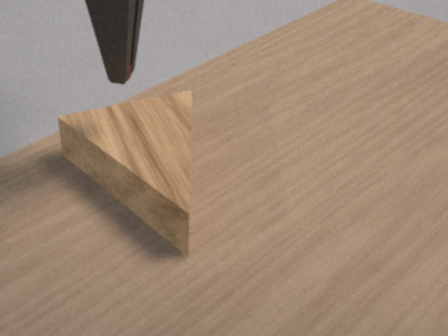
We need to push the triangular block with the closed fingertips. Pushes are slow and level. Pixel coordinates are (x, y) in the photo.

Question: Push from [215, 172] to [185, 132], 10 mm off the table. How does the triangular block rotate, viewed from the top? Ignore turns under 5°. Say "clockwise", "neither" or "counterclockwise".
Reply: counterclockwise
